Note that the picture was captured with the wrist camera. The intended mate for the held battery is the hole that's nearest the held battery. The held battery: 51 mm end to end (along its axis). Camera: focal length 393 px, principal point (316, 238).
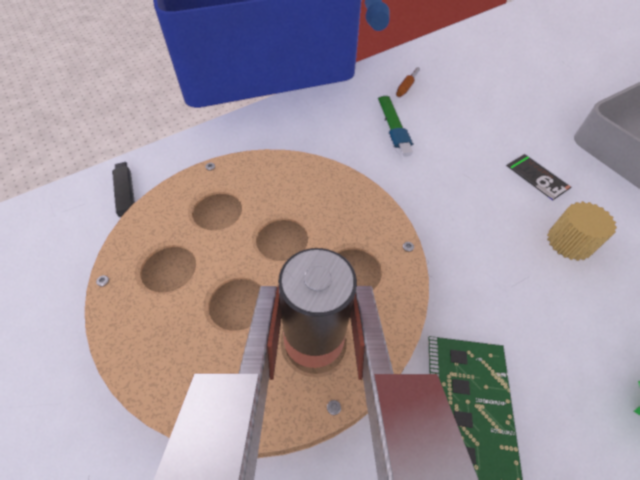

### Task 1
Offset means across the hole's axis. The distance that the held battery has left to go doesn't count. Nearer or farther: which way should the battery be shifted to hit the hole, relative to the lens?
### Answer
Farther
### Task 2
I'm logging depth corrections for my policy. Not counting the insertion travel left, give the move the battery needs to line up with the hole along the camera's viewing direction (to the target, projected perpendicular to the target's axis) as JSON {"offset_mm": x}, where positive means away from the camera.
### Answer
{"offset_mm": 1.9}
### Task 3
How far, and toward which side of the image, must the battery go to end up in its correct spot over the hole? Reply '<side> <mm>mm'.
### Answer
right 0.8mm
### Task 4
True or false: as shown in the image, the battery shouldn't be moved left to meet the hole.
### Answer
True
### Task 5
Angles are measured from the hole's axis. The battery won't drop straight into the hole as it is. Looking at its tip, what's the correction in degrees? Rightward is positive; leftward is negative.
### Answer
+2°
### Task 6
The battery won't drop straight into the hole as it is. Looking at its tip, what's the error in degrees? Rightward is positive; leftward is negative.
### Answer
-2°
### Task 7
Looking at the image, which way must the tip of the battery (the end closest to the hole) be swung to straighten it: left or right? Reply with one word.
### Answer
right
